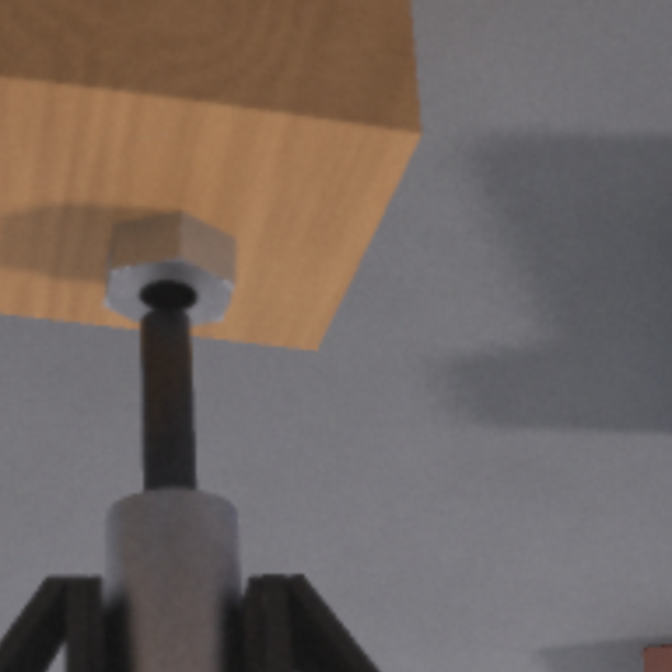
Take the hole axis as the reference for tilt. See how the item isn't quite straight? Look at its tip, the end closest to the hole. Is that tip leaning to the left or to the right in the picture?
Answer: Left
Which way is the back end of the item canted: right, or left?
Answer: It's canted right.
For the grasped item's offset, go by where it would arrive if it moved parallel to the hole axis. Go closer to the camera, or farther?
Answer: Closer.
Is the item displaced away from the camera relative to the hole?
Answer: Yes
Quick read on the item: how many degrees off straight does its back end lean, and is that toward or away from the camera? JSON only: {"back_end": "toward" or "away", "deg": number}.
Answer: {"back_end": "toward", "deg": 3}
